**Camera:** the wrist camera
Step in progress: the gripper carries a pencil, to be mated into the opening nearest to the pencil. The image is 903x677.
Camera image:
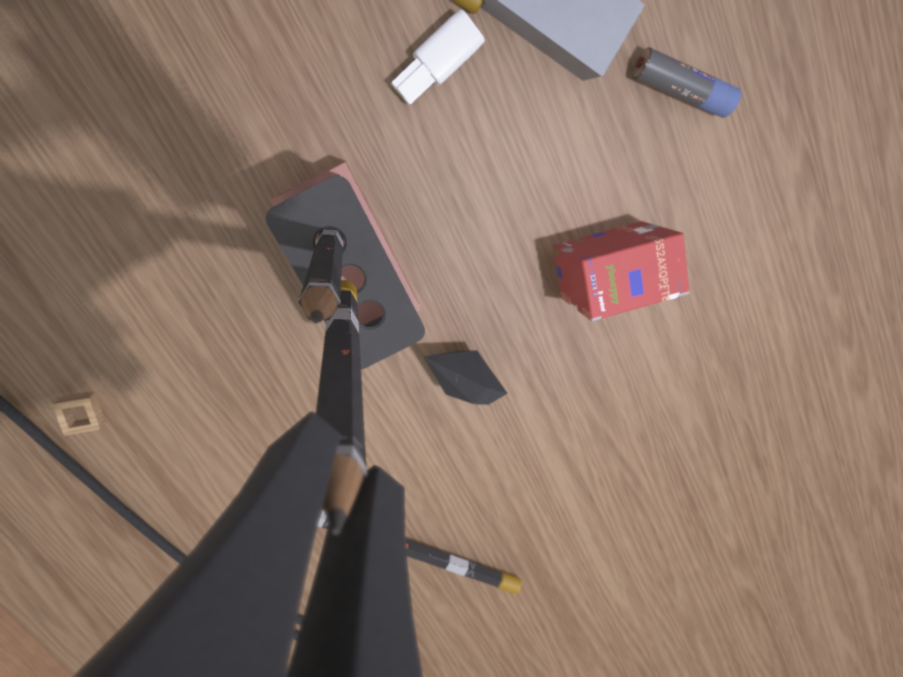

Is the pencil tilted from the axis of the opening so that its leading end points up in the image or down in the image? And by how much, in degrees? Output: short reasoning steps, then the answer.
Leading end at [343, 292]
50 mm back along its center line: [342, 333]
If it were straight, that would be at [342, 333]
The difference has a component of 0.0 px down in the image
At about 3.3 px/mm, that's 0.0 / 3.3 = 0.0 mm
Its back end leans asin(0.0 / 50) = 0° that way
Answer: 0 degrees

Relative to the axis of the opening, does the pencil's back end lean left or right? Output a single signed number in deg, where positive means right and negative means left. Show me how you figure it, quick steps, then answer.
Leading end at [343, 292]
50 mm back along its center line: [342, 333]
If it were straight, that would be at [342, 333]
The difference has a component of 0.0 px right
At about 3.52 px/mm, that's 0.0 / 3.52 = 0.0 mm
Its back end leans asin(0.0 / 50) = 0° that way
Answer: 0

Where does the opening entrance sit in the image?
[350, 279]

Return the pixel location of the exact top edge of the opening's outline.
[349, 265]

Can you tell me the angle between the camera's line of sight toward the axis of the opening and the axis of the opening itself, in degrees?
13 degrees

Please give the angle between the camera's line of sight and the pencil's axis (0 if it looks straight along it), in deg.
14 degrees

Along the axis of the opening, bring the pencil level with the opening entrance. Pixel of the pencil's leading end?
[343, 286]
